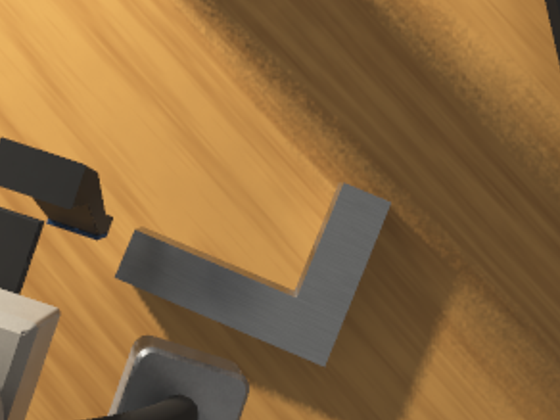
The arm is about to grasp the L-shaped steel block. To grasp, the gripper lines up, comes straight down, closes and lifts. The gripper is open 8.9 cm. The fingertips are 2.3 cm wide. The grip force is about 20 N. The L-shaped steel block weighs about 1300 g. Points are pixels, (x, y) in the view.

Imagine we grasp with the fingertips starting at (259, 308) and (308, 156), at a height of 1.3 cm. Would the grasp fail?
Yes
